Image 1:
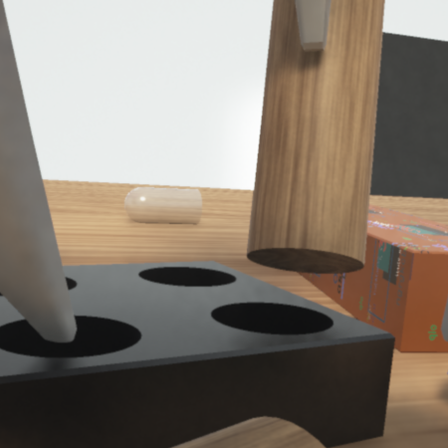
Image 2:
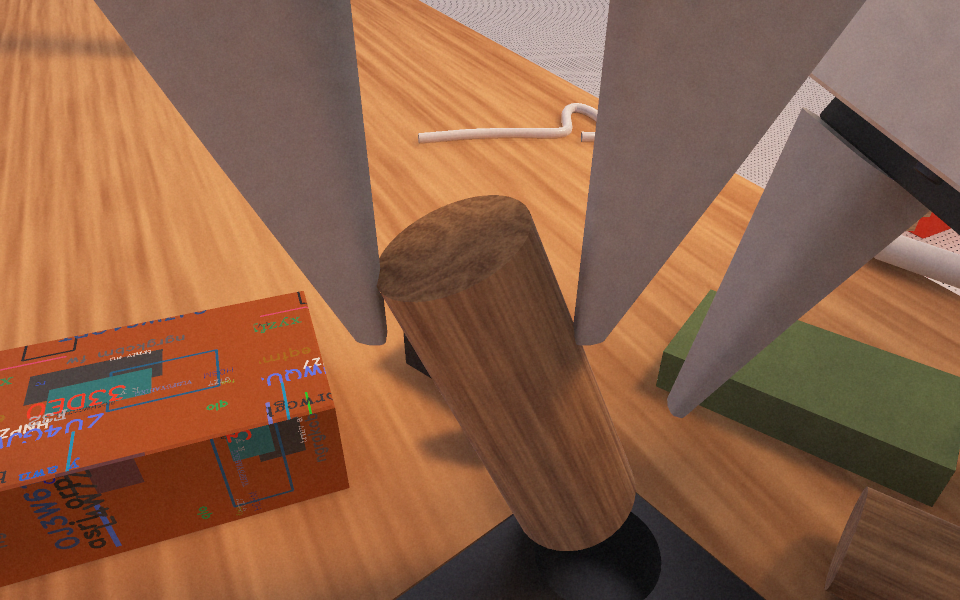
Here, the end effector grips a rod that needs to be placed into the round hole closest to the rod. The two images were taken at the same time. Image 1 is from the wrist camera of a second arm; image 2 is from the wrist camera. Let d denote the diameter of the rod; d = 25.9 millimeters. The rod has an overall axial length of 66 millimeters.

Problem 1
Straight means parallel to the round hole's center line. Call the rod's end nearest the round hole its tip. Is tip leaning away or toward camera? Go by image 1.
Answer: toward
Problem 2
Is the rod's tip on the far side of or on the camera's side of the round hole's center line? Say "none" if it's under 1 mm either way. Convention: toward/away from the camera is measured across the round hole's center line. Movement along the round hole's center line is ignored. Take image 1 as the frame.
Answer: far side
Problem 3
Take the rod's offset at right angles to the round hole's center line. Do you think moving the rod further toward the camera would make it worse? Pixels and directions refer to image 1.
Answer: No
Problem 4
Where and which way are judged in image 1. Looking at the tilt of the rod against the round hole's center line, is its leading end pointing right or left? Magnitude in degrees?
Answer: left, 0.7°
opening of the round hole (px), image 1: [272, 317]
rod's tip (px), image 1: [304, 261]
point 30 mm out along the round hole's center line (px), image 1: [283, 177]
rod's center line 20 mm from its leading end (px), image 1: [312, 174]
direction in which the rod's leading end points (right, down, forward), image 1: [-0.10, 0.99, -0.14]
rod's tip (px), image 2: [573, 493]
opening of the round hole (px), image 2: [596, 551]
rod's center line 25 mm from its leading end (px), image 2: [536, 417]
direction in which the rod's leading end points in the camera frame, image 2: [0.36, 0.74, 0.57]
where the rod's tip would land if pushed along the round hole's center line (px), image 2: [569, 527]
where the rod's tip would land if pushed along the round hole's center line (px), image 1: [300, 314]
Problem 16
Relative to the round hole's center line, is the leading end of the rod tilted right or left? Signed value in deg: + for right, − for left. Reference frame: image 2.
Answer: 20.2
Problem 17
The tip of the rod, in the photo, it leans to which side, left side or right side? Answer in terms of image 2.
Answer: right
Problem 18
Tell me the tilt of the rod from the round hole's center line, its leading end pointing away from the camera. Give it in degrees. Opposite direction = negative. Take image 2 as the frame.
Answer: 6.7
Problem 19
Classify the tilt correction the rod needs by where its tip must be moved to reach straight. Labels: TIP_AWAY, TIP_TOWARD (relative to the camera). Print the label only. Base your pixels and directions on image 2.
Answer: TIP_TOWARD
